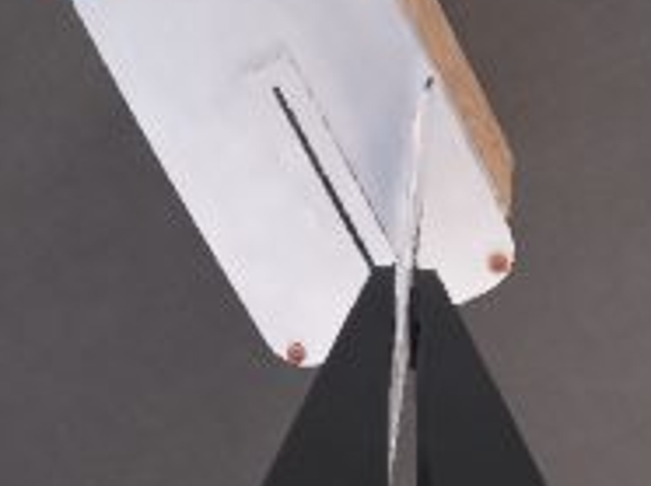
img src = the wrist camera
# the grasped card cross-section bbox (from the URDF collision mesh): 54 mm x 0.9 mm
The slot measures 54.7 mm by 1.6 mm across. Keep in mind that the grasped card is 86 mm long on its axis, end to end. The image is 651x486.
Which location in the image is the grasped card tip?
(422, 193)

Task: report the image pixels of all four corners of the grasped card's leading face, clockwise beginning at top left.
(431, 75), (435, 75), (413, 305), (409, 305)

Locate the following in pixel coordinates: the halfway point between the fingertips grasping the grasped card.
(403, 285)

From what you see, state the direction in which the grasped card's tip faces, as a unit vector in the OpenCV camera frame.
[0.09, -0.23, 0.97]

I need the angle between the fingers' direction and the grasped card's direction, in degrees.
7

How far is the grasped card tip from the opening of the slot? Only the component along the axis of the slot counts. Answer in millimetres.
Can't tell exactly from this far: about 0 to 12 mm. A closer look would help.

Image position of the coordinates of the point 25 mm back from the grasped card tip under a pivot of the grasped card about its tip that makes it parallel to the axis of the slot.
(424, 231)

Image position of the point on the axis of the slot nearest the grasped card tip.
(329, 204)

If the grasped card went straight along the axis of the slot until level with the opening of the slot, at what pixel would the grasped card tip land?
(422, 183)

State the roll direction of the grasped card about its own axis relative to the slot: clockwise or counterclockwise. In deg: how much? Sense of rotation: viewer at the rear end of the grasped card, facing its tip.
31 deg clockwise

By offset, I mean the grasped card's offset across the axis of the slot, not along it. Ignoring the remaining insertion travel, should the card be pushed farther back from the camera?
Yes.

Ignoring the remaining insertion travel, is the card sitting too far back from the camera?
No.

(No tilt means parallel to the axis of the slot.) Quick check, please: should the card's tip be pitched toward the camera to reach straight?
Yes

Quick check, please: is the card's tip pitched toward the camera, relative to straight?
No

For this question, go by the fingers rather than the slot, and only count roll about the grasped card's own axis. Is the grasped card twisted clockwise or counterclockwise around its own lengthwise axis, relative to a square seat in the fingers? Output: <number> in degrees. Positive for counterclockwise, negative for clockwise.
0
